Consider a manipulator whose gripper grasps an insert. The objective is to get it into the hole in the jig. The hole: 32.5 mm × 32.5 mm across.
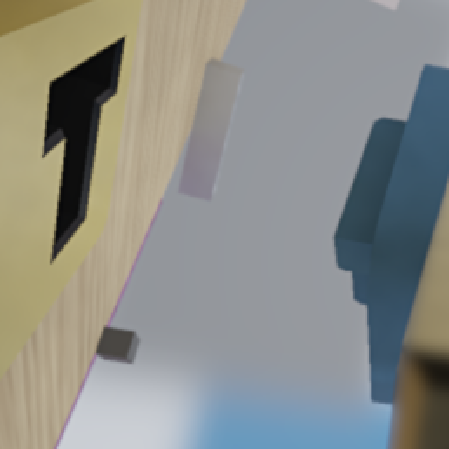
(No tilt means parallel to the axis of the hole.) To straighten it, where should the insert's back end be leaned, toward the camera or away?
It should be leaned away from the camera.
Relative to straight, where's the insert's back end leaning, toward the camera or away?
It's leaning toward the camera.
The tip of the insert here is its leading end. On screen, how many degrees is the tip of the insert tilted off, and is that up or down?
6°, down
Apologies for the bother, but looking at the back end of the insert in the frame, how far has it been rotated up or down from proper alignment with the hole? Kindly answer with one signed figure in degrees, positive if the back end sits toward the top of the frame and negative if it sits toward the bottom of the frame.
+6°
